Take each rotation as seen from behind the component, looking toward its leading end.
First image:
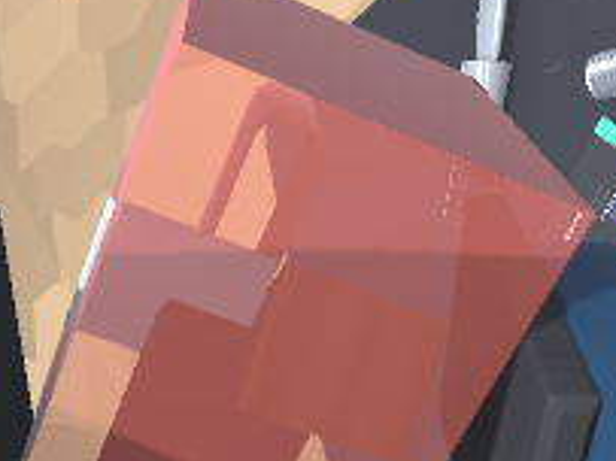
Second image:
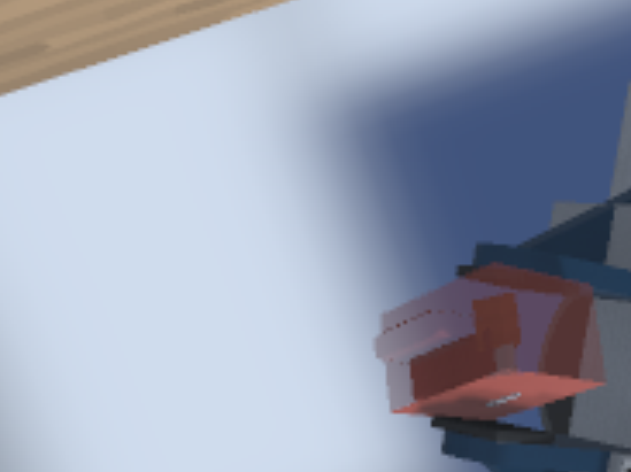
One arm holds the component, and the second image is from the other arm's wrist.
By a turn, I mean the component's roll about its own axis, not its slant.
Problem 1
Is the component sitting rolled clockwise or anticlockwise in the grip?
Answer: Clockwise
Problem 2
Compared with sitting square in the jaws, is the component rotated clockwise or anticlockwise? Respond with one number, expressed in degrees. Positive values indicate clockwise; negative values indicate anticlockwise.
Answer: 23
